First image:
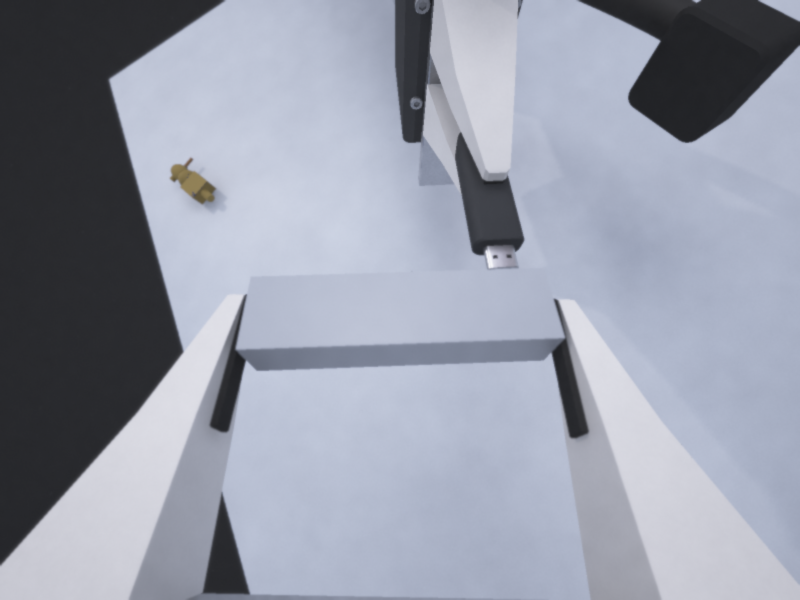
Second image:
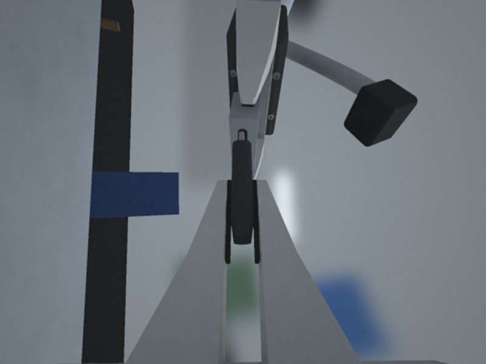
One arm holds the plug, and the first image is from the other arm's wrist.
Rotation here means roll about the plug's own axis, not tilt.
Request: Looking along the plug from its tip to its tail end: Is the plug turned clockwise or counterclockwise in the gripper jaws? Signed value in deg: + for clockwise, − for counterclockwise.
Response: 0

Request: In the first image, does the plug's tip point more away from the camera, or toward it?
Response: toward

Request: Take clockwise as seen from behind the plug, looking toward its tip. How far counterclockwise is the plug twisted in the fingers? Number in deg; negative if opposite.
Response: 0
